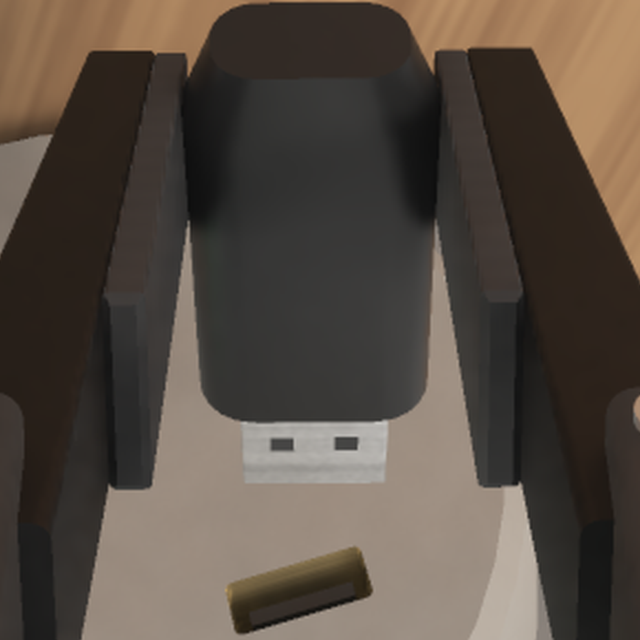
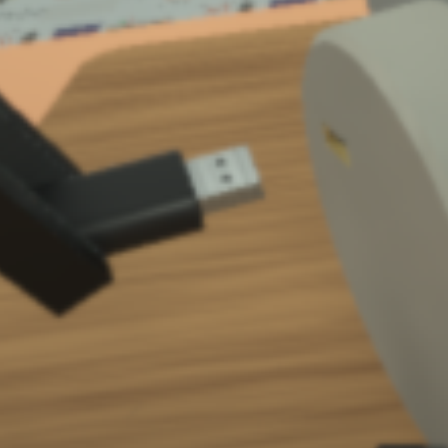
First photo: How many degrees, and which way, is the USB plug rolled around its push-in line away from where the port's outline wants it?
13° clockwise.
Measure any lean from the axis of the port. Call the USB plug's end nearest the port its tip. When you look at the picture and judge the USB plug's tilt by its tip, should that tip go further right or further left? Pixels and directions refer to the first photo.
The tip should go further right.
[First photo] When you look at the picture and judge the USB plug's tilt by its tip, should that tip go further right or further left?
The tip should go further right.
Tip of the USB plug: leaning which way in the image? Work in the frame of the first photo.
Left
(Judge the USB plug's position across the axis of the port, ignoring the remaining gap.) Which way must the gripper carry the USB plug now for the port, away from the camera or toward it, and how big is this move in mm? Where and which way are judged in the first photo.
Toward the camera, 2.1 mm.
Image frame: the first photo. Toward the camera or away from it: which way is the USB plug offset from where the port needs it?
Away
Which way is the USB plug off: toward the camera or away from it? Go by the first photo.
Away from the camera, 2.1 mm.
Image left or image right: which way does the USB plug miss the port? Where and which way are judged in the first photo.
Image right
